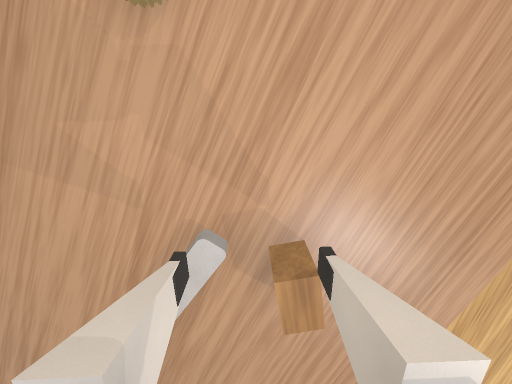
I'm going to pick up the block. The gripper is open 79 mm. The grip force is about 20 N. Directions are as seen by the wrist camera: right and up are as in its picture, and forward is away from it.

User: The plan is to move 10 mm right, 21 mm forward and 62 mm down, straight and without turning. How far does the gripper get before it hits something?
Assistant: About 3 mm
